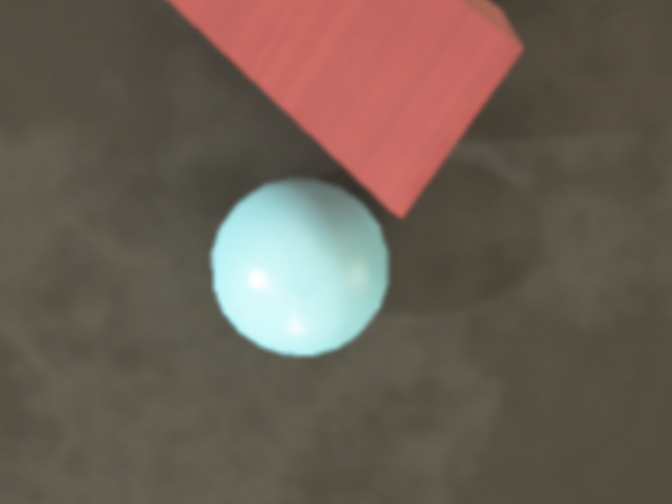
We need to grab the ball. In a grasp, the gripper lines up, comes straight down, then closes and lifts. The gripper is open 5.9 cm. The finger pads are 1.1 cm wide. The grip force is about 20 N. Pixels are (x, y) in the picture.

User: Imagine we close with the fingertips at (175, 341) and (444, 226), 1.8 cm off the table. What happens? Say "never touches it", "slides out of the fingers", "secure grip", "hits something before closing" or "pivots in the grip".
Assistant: secure grip
